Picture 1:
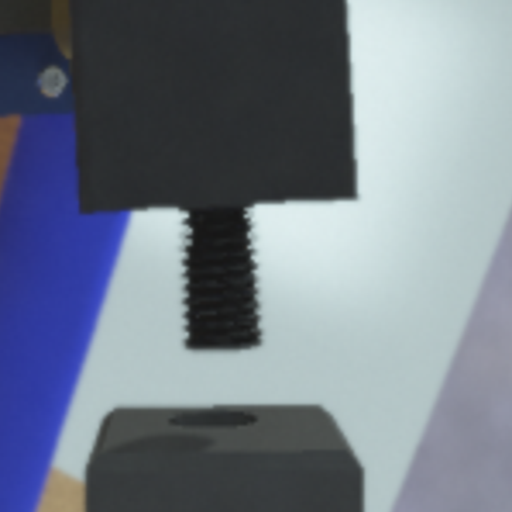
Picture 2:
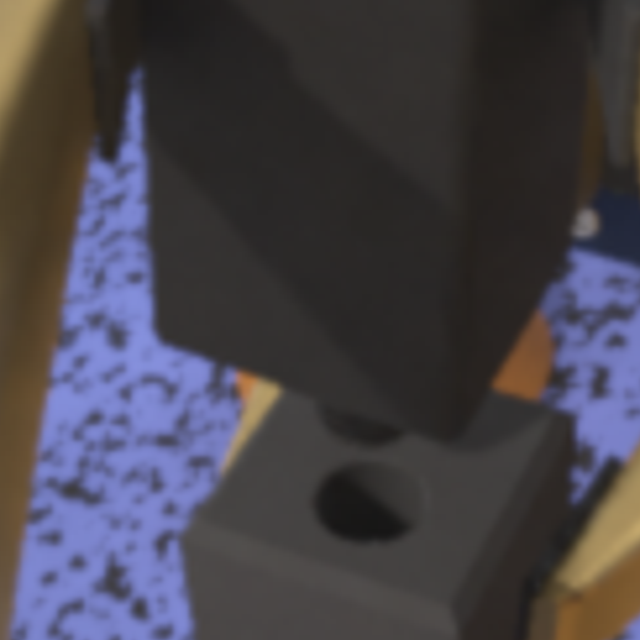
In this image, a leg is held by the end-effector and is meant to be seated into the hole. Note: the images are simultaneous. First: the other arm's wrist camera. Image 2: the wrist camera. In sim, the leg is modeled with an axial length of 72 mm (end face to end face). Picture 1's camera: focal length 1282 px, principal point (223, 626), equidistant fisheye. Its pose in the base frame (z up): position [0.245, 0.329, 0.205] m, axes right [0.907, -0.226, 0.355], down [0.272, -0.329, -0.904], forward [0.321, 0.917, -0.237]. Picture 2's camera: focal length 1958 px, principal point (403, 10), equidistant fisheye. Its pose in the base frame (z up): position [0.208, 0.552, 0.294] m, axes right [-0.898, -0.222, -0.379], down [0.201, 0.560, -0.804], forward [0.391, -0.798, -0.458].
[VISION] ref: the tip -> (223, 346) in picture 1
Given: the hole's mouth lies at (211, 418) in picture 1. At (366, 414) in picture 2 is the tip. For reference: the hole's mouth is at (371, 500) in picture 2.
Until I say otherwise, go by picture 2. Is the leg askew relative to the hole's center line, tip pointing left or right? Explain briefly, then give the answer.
Tip at (366, 414)
30 mm back along its center line: (372, 115)
If it were straight, that would be at (352, 113)
The difference has a component of 19.4 px right
At about 14.53 px/mm, that's 19.4 / 14.53 = 1.3 mm
Its tail end leans asin(1.3 / 30) = 2° that way, so its tip points left
=> Left
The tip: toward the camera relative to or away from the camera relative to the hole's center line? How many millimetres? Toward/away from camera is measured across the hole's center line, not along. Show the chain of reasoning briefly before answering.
Picture 2: tip at (366, 414), hole at (371, 500)
Picture 1: tip at (223, 346), hole at (211, 418)
Let g be the gap along the axis, d the offset away from picture 2's camera, and s the offset to the right in picture 2
s ≈ 0.0 mm
In picture 2 it looks 6.8 mm out along the axis: 0.66 g + 0.76 d = 6.8
In picture 1 it looks 7.0 mm out along the axis: 0.98 g - 0.16 d - 0.09 s = 7.0
Solving: g = 7.5 mm, d = 2.4 mm
=> Away, 2.4 mm
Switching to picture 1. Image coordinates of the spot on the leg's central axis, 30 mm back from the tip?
(207, 34)
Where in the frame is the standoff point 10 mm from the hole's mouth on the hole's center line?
(211, 318)
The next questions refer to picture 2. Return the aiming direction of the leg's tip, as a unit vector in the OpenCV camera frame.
[-0.02, 0.82, 0.58]
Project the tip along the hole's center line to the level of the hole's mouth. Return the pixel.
(369, 477)
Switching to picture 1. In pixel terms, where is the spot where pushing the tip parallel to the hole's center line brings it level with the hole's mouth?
(223, 422)
